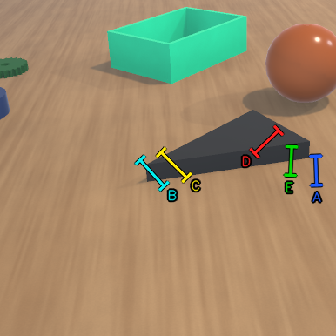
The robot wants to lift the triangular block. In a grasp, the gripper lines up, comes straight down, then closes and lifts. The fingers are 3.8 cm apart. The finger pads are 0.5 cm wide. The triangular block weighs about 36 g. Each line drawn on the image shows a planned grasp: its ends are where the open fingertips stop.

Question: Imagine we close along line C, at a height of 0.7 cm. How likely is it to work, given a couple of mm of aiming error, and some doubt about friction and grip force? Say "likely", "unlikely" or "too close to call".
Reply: likely
